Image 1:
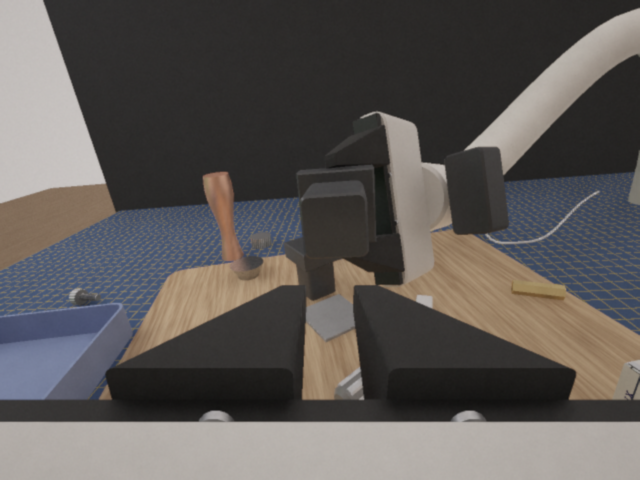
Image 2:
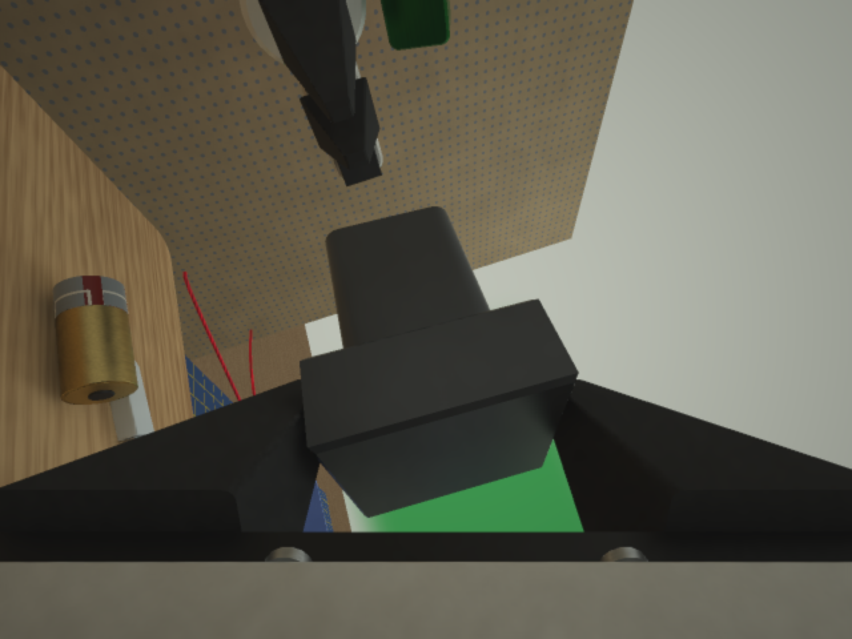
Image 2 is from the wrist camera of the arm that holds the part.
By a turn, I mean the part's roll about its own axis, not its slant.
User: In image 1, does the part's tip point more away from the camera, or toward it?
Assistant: Toward
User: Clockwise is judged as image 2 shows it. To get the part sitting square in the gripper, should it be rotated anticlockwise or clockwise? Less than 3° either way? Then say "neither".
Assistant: Clockwise
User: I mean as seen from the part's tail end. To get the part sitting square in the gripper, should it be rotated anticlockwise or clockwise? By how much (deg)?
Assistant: 5° clockwise
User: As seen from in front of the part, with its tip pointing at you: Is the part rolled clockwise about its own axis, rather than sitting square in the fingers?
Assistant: Yes
